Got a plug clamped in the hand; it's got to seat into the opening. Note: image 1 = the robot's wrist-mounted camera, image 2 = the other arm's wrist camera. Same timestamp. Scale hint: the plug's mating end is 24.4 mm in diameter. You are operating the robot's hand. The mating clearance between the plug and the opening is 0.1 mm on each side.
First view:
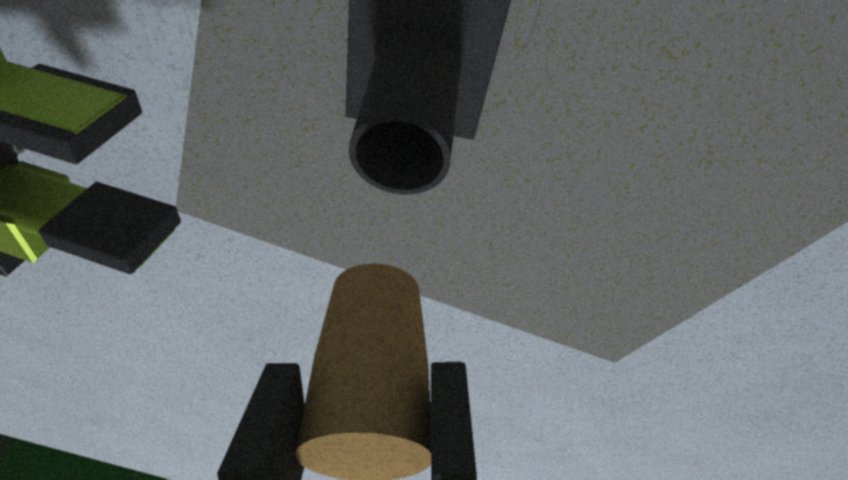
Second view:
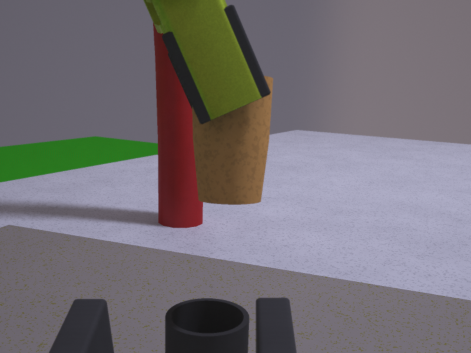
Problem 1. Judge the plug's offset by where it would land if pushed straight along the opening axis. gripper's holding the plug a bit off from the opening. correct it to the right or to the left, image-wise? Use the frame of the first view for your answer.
to the left
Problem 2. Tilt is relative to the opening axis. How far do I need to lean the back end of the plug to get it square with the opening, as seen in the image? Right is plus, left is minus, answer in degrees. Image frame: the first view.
-5.9°
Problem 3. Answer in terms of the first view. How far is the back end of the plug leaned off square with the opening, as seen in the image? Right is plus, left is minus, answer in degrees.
5.9°
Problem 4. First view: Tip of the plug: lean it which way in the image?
Right
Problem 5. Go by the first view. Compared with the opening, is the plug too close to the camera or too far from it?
Too far
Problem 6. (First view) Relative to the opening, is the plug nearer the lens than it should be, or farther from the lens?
Farther
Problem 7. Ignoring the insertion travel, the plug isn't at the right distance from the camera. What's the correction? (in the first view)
Bring it closer to the camera.
